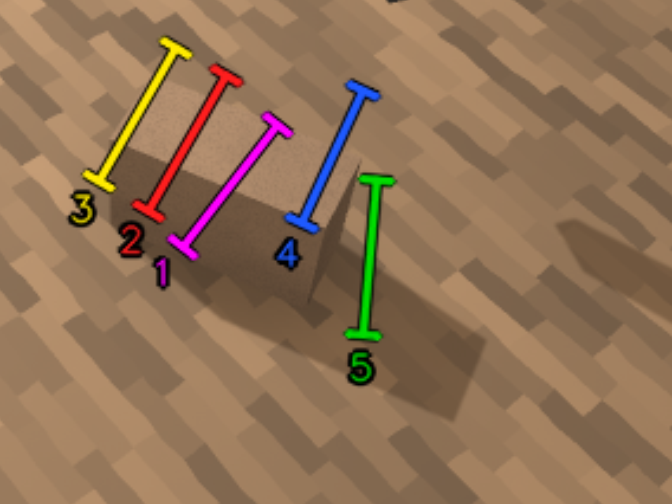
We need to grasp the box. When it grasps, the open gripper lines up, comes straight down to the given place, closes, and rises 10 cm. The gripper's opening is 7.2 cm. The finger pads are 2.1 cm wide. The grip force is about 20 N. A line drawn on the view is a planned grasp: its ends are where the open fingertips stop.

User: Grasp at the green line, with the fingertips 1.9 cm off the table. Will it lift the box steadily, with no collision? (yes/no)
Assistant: no
